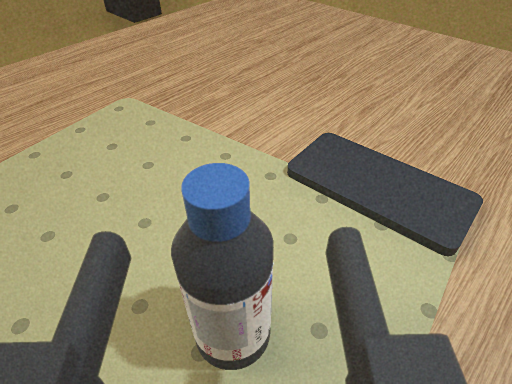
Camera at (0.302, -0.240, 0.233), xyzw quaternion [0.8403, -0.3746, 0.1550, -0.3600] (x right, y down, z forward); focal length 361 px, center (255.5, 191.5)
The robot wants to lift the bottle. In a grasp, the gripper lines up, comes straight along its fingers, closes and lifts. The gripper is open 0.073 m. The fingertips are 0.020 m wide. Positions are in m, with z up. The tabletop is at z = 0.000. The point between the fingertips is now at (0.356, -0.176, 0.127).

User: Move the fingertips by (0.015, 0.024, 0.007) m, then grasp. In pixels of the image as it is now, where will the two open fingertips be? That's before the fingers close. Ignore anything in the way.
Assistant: (122, 183) and (301, 180)

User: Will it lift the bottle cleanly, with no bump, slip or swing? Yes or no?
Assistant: Yes

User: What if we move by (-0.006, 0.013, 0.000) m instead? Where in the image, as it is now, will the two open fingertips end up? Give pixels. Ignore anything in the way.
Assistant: (94, 239) and (288, 235)

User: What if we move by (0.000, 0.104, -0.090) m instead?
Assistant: (74, 246) and (182, 244)
